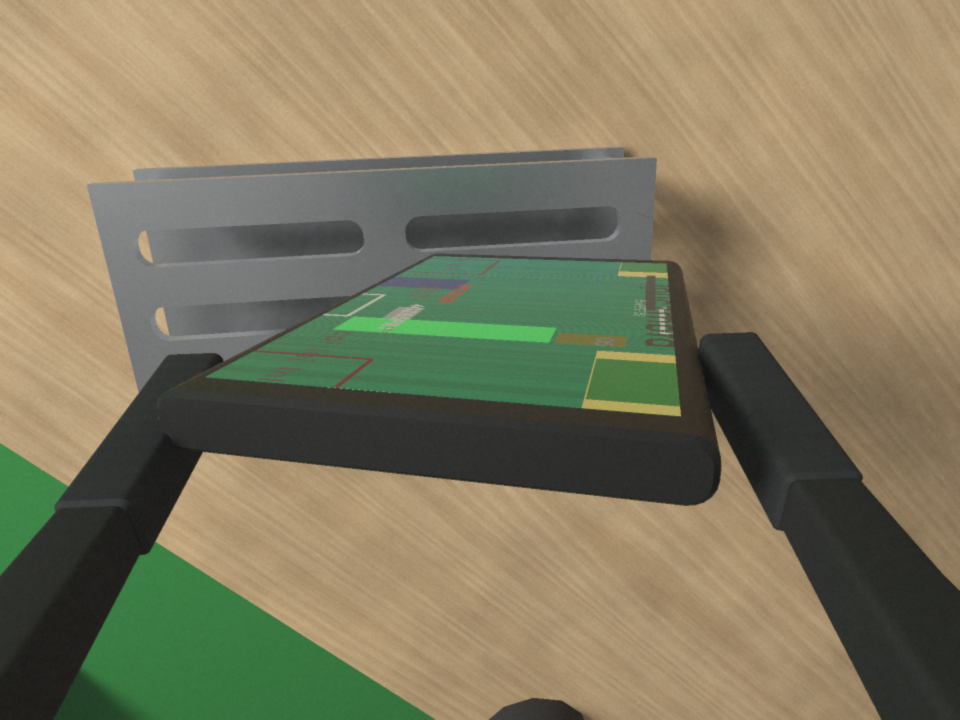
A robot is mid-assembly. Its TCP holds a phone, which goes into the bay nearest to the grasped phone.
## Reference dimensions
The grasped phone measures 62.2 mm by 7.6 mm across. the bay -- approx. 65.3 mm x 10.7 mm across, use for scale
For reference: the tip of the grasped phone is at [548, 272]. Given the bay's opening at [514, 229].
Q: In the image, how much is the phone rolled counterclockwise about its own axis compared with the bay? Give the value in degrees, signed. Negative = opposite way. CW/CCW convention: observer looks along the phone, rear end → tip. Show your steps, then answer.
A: Across its tip, its midline runs from [430, 267] to [677, 276]
Matched to the bay, that would run from [430, 270] to [677, 274]
So it's rolled about 1° clockwise
Answer: -1

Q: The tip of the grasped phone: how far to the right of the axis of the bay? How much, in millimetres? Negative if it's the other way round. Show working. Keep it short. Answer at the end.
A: Tip at [548, 272], bay at [514, 229]
Gap along the axis ≈ 42.6 mm
Pushed straight in, it lands at [521, 234]
Its miss has a component of 7.3 px right
Scale that way ≈ 3.3 px/mm
Offset = 7.3 / 3.3 = 2.2 mm
Answer: 2.2

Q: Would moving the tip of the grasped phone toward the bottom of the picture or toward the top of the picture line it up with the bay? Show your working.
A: Tip at [548, 272], bay at [514, 229]
Gap along the axis ≈ 42.6 mm
Pushed straight in, it lands at [521, 234]
Its miss has a component of 5.7 px toward the bottom of the picture
Scale that way ≈ 3.31 px/mm
Offset = 5.7 / 3.31 = 1.7 mm
Answer: up

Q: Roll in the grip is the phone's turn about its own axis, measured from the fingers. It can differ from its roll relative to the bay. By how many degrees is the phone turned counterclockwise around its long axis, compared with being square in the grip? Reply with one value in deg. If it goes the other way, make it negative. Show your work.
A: Across its tip, its midline runs from [430, 267] to [677, 276]
Square in the fingers, that would run from [430, 271] to [677, 272]
So it's rolled about 2° clockwise
Answer: -2

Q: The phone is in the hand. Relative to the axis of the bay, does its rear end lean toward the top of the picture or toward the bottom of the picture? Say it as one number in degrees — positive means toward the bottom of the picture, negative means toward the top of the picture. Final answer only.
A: -4

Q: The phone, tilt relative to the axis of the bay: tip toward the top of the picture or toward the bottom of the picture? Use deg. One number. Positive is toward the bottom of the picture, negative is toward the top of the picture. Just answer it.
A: 4

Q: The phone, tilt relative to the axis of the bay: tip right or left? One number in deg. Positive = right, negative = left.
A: 19

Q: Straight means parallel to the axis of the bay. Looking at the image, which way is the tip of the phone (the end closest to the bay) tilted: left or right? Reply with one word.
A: right

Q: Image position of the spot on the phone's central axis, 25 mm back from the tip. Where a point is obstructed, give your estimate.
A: [530, 294]

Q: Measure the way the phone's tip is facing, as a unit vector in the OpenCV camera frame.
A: [0.24, -0.29, 0.93]

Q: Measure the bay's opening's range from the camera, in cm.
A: 20.4 cm

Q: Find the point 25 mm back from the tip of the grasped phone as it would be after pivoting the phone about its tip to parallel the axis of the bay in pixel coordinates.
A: [571, 303]

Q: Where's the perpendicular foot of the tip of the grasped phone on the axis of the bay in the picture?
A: [539, 265]
